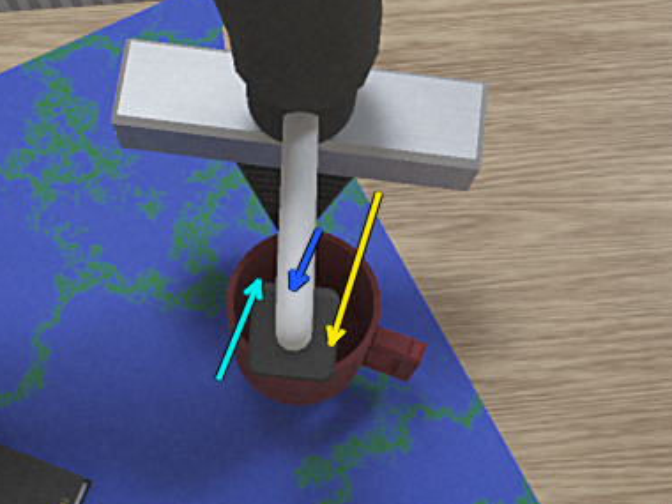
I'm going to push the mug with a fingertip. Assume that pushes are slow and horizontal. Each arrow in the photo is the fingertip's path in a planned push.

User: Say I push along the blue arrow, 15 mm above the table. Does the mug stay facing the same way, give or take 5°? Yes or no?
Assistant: No

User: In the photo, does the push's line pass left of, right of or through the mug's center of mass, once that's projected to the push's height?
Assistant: Left of it

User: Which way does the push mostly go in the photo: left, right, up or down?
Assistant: down

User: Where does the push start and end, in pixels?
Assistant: From (318, 231) to (293, 287)
